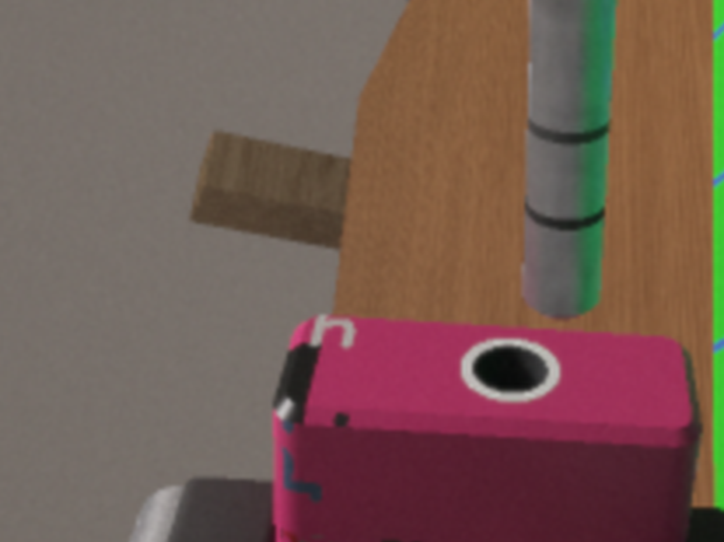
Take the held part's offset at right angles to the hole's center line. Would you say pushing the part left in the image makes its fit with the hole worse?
No

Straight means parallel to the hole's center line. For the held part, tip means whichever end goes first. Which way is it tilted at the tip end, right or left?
right

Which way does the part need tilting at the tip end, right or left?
Left

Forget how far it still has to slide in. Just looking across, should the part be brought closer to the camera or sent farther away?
farther away

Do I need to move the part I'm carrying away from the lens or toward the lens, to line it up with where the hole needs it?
I need to move it away from the lens.

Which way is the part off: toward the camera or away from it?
Toward the camera, 6 mm.
